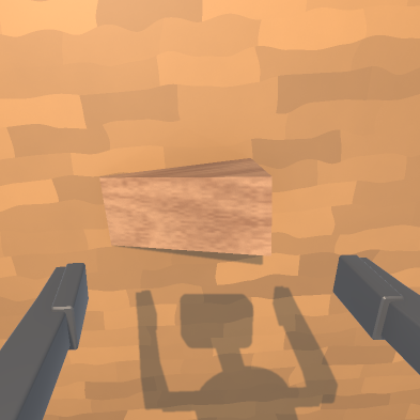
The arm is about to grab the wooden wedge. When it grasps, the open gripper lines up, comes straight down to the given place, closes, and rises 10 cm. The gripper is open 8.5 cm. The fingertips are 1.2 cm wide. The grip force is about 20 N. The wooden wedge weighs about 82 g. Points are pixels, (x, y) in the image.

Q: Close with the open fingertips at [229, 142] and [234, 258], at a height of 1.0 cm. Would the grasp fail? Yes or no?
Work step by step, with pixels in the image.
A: Way in: clear.
The fingers overlap it by 3.4 cm from their tips.
Width at the pads: 5.1 cm
Once gripped, the pads press on it head-on.
Weight: about 82 g
Center of mass: [203, 207], 2.1 cm horizontally from the middle of where it's gripped
The pads can hold that.
Answer: No
